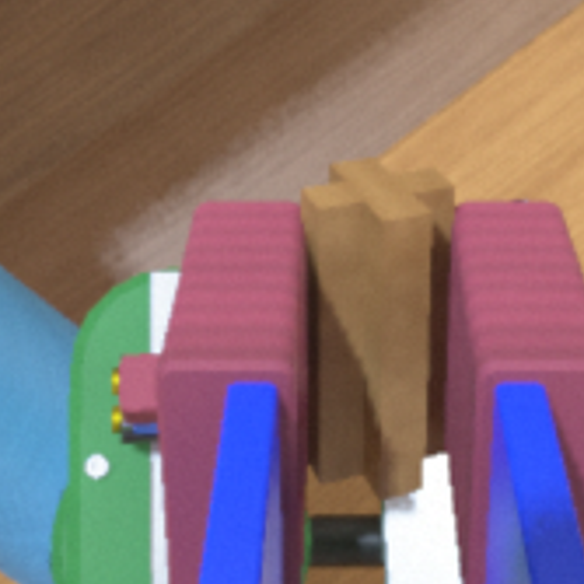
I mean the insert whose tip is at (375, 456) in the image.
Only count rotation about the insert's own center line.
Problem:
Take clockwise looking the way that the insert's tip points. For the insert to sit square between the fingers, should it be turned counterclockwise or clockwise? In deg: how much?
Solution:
21.1° clockwise
